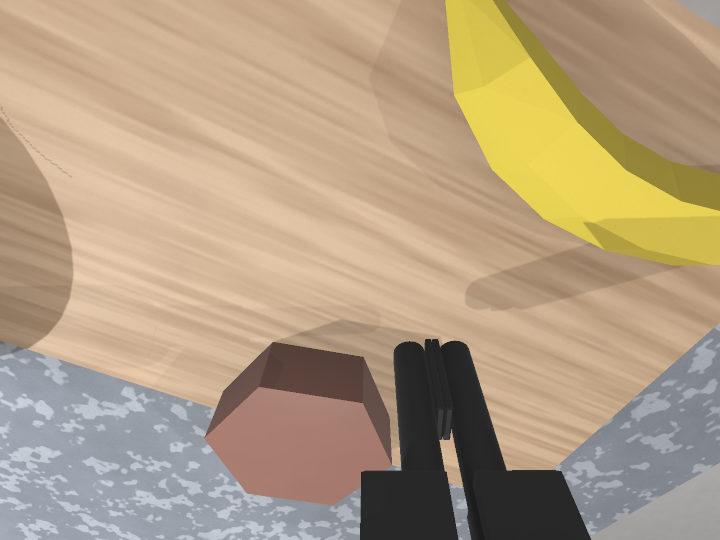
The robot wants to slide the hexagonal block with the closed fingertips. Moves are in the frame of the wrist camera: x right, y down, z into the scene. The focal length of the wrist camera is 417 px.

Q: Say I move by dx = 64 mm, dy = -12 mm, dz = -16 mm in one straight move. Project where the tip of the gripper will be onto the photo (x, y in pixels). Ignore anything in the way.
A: [625, 327]

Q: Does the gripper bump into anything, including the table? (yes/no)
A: no

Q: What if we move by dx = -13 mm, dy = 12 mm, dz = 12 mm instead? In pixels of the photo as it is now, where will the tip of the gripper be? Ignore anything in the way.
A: [393, 377]

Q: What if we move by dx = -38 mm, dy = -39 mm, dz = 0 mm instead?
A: [332, 251]
